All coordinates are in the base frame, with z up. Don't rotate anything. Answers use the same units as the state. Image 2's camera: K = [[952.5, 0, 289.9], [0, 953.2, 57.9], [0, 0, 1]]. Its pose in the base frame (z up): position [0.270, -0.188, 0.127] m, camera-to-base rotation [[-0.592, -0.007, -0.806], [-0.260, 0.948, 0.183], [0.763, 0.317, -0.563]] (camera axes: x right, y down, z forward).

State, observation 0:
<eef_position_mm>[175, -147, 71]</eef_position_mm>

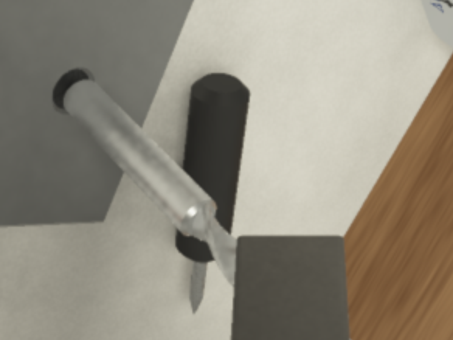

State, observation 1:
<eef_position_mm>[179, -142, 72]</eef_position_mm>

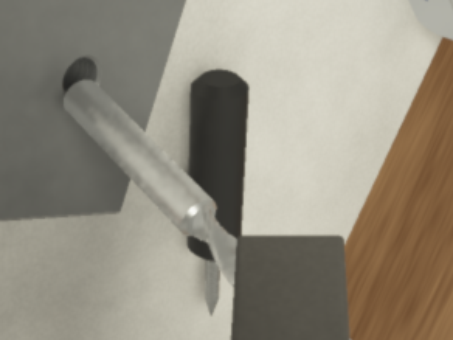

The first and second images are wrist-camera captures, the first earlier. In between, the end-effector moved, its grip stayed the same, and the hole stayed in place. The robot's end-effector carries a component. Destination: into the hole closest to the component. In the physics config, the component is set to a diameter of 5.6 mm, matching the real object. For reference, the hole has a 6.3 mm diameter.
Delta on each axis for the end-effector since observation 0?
[4, 5, 1]
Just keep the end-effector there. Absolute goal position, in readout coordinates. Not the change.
[179, -142, 72]
